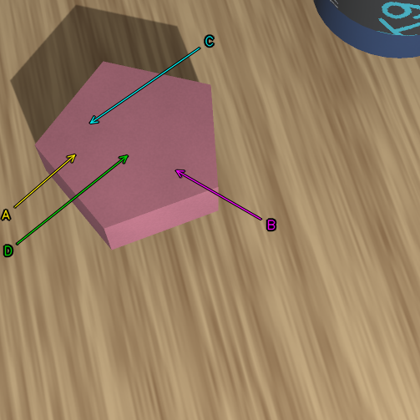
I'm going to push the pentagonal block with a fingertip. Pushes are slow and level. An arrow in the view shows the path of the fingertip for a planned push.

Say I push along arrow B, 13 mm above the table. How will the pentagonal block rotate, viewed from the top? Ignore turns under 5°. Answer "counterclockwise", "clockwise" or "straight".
straight
